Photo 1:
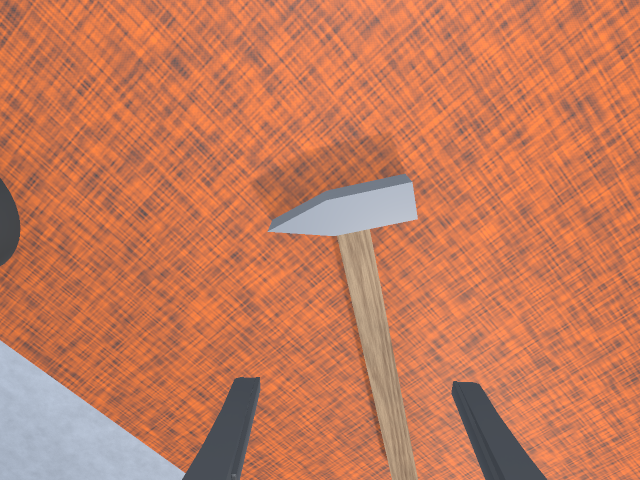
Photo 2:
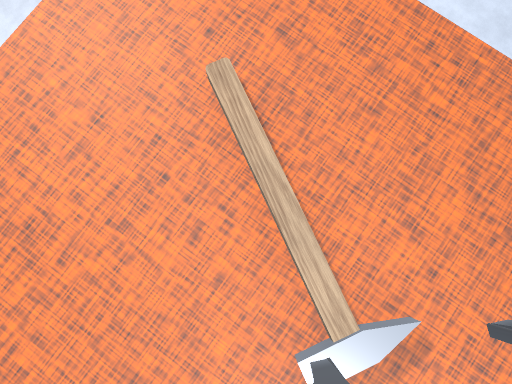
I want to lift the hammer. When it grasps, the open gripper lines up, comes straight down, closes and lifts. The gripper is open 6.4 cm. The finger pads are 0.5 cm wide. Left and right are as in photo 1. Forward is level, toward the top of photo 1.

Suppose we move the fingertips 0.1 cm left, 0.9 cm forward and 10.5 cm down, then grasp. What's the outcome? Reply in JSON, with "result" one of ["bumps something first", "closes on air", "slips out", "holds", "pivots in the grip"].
{"result": "closes on air"}
